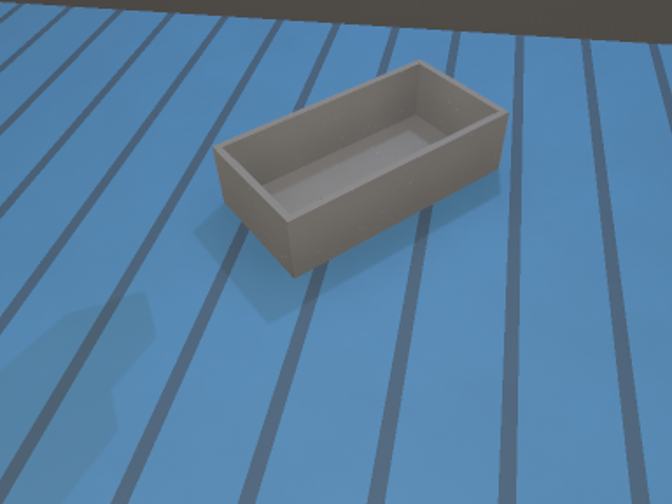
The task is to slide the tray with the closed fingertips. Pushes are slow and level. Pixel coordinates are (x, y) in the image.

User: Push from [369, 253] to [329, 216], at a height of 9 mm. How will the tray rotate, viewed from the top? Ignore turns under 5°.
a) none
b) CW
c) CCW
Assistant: b
